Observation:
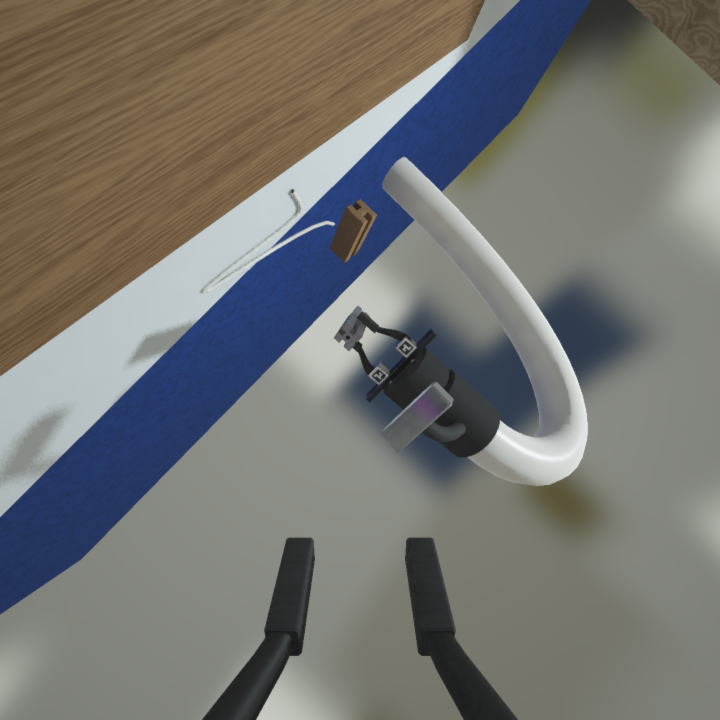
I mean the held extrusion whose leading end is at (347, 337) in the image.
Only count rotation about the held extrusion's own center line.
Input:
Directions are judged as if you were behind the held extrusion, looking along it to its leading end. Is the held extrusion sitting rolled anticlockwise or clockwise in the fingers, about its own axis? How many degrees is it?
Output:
1° anticlockwise
